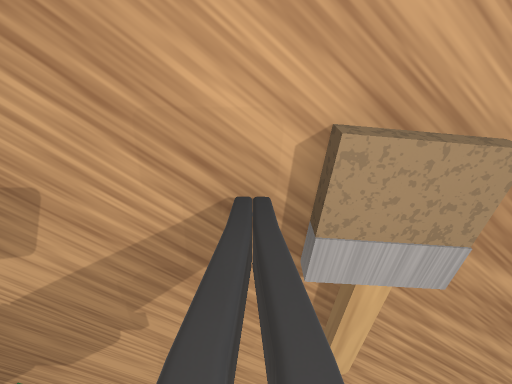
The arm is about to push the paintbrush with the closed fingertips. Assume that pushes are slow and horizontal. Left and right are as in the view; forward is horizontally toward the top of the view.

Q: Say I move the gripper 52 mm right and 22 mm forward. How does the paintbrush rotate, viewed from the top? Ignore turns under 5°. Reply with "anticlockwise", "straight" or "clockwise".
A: clockwise

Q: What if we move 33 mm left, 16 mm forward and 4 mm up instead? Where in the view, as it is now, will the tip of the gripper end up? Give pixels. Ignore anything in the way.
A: [167, 192]
